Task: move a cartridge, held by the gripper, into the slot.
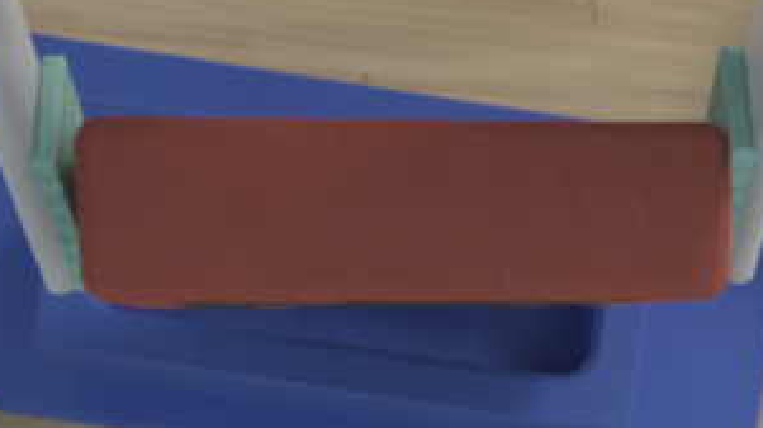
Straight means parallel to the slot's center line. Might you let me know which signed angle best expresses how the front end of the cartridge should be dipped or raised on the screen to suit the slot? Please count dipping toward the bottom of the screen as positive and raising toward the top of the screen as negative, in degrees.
+9.8°

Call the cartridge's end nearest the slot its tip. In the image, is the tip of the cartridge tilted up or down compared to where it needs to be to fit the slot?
up

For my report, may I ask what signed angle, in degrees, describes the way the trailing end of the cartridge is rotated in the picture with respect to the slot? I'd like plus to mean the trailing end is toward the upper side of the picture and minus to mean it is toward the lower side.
-9.8°

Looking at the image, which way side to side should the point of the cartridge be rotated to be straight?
Right

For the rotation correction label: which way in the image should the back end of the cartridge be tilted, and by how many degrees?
Left, 5.7°

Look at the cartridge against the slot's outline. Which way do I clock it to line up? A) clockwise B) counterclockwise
A

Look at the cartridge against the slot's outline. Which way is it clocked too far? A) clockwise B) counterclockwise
B

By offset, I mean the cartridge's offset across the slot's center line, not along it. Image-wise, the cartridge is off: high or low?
High

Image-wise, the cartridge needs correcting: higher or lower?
Lower

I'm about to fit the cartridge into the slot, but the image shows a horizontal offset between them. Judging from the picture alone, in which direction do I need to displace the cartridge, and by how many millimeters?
Left, 4 mm.
